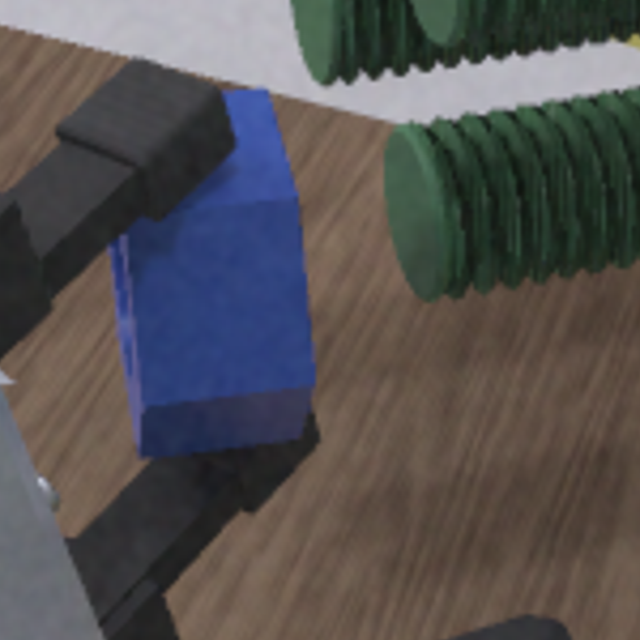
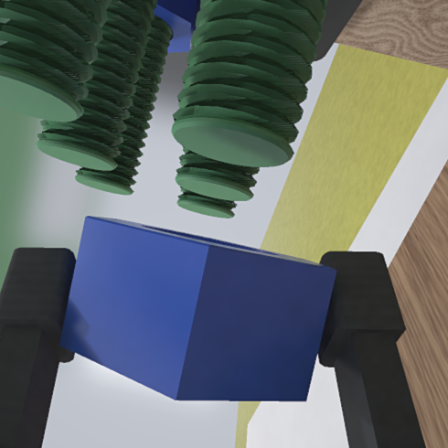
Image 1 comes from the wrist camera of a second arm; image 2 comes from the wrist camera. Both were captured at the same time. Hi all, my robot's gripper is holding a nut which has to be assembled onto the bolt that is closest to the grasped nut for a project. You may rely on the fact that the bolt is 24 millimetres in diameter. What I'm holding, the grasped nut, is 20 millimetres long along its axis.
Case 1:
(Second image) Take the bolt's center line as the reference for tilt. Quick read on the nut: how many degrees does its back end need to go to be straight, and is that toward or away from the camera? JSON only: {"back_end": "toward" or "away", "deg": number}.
{"back_end": "toward", "deg": 6}

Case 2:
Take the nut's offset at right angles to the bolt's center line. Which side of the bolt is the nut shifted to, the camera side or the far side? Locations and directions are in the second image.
The camera side, 5.2 mm.

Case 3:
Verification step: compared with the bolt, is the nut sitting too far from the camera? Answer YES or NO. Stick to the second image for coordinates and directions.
NO

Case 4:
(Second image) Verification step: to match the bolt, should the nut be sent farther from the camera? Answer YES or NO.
YES
